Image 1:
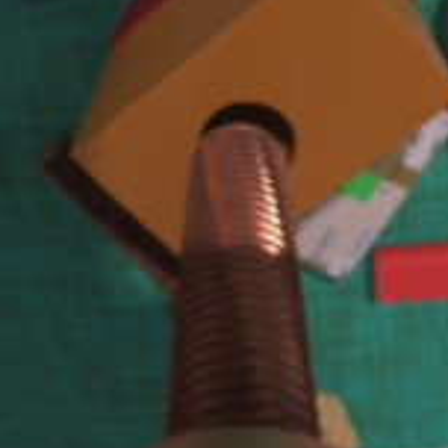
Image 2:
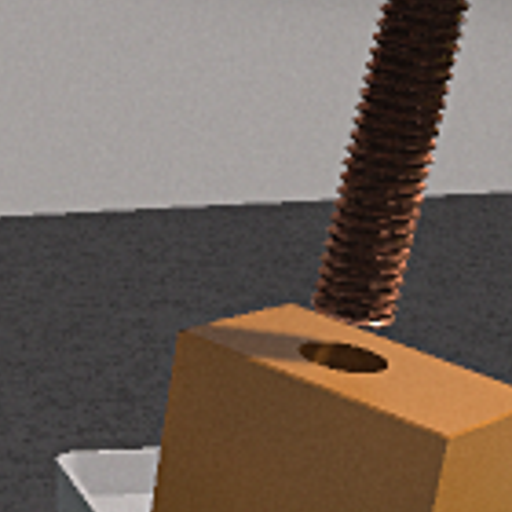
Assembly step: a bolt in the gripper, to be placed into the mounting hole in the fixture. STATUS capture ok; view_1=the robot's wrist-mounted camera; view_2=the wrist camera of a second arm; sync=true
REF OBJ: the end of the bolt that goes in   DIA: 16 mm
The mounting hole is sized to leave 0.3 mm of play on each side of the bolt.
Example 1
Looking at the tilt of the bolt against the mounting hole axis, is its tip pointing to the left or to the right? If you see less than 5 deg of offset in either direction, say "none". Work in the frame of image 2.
none

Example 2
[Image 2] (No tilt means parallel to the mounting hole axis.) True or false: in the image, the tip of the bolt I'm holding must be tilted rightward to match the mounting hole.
True
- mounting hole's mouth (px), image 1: [247, 145]
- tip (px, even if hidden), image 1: [238, 166]
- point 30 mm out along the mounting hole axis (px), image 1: [247, 246]
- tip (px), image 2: [352, 313]
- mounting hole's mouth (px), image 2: [343, 357]
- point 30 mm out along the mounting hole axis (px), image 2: [373, 199]
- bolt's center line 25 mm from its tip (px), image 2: [382, 182]
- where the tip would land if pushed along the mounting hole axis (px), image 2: [344, 354]
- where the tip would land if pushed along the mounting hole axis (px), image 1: [239, 142]

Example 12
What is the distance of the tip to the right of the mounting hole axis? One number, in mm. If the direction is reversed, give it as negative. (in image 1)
-1.4

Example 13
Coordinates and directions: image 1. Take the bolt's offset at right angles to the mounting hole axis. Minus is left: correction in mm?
1.4 mm

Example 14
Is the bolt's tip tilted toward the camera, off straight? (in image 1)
No.

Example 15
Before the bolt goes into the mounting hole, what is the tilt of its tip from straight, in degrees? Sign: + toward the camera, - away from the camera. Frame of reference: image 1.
-2.3°
